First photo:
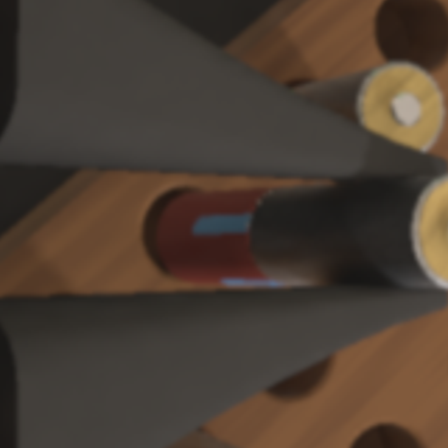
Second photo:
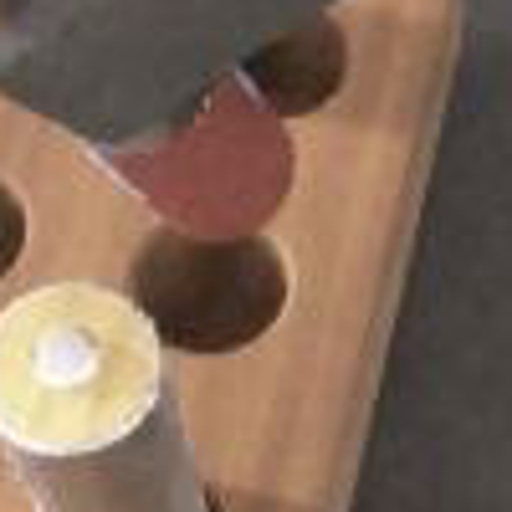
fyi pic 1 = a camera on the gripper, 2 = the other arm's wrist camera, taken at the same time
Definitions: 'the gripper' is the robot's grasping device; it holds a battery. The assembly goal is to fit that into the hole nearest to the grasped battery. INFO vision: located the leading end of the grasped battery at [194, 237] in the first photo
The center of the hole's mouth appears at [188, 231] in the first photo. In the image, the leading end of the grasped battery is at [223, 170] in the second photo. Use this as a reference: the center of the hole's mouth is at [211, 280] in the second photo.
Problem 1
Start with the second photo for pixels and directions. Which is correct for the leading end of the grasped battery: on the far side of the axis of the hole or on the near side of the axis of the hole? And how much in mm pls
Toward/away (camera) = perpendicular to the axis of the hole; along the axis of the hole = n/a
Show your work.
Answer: The second photo: leading end at [223, 170], hole at [211, 280]
The first photo: leading end at [194, 237], hole at [188, 231]
Let g be the gap along the axis, d the offset away from the second photo's camera, and s the offset to the right in the second photo
s ≈ 2.3 mm
In the second photo it looks 7.2 mm out along the axis: 0.46 g + 0.89 d - 0.02 s = 7.2
In the first photo it looks 0.7 mm out along the axis: 0.28 g - 0.41 d - 0.87 s = 0.7
Solving: g = 12.3 mm, d = 1.8 mm
=> 1.8 mm to the far side
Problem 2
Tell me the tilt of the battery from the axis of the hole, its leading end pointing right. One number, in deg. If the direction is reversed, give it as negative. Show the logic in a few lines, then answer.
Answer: Leading end at [223, 170]
10 mm back along its center line: [175, 120]
If it were straight, that would be at [210, 92]
The difference has a component of 39.3 px left
At about 15.74 px/mm, that's 39.3 / 15.74 = 2.5 mm
Its back end leans asin(2.5 / 10) = 14° that way, so its leading end points right
=> 14
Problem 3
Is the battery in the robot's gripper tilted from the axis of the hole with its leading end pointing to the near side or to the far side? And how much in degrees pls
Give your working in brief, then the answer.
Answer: Leading end at [223, 170]
10 mm back along its center line: [175, 120]
If it were straight, that would be at [210, 92]
The difference has a component of 18.5 px to the near side
At about 13.36 px/mm, that's 18.5 / 13.36 = 1.4 mm
Its back end leans asin(1.4 / 10) = 8° that way, so its leading end points to the far side
=> 8 degrees to the far side
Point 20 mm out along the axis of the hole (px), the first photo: [240, 232]
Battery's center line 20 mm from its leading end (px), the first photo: [300, 235]
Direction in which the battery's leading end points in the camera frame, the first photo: [-0.67, 0.01, 0.74]
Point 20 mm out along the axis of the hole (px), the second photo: [182, 140]
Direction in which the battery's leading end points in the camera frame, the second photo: [0.23, 0.23, 0.95]
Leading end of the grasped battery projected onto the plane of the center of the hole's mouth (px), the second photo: [237, 253]
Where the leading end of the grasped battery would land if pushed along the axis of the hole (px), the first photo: [165, 237]
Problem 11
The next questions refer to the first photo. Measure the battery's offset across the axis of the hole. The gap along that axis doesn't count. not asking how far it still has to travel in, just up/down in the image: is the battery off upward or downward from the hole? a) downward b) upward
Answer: a
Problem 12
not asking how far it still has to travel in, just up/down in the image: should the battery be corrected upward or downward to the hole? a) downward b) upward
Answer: b
